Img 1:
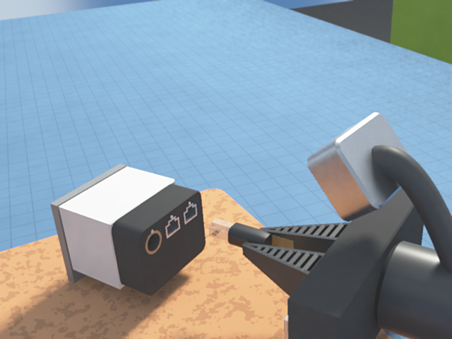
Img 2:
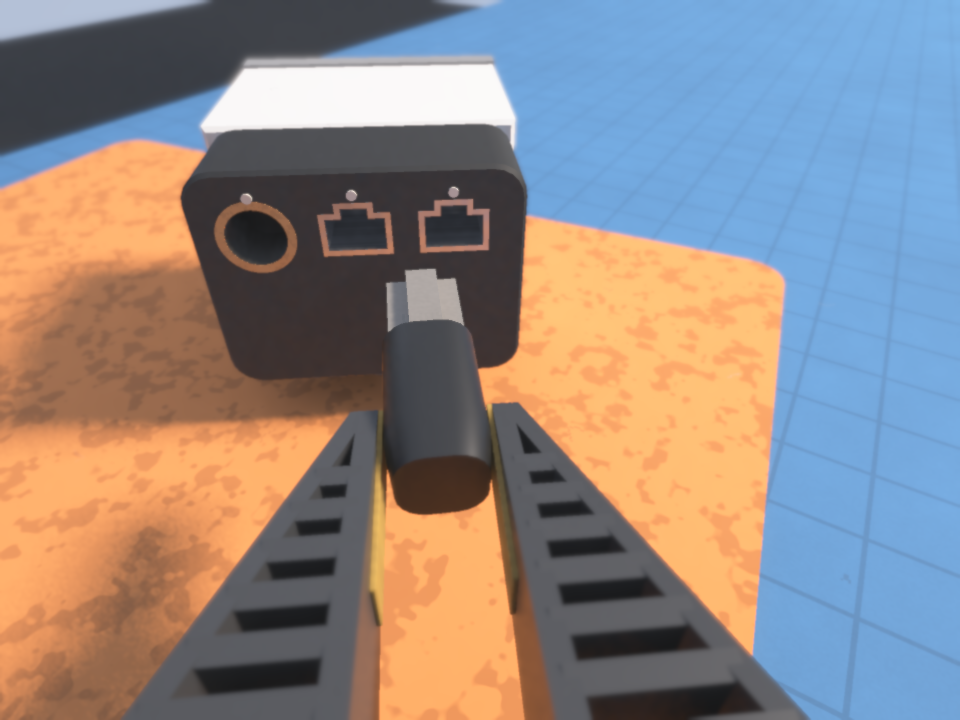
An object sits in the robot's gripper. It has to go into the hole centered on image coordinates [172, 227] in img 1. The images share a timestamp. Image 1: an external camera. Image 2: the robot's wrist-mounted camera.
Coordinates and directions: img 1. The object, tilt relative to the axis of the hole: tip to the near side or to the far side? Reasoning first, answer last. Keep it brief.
If it were straight, the object would be seen about 59° from end-on
It's seen about 62° from end-on
Its back end leans 62 - 59 = 3° to the far side, so its tip points to the near side
Final answer: near side
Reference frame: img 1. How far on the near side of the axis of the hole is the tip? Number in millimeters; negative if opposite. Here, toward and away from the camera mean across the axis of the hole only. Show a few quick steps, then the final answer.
Img 1: tip at (213,227), hole at (172,227)
Img 2: tip at (422,295), hole at (356,234)
Let g be the gap along the axis, d the offset away from img 1's camera, and s the offset downward in img 1
s ≈ -8.6 mm
In img 1 it looks 25.5 mm out along the axis: 0.82 g + 0.57 d + 0.01 s = 25.5
In img 2 it looks 12.3 mm across the axis (right is positive): 0.9 d - 0.44 s = 12.3
Solving: g = 24.6 mm, d = 9.5 mm
Final answer: -9.5
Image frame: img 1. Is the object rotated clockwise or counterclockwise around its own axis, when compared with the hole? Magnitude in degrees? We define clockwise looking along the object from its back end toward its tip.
0°
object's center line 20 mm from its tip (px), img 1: (239,235)
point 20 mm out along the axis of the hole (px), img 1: (196,235)
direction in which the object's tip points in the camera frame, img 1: [-0.85, -0.21, 0.48]
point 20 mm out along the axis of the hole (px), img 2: (349,288)
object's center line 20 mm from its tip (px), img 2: (430,373)
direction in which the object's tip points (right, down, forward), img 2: [-0.13, -0.65, 0.75]
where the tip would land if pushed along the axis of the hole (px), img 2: (419,229)
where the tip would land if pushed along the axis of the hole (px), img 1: (184,217)
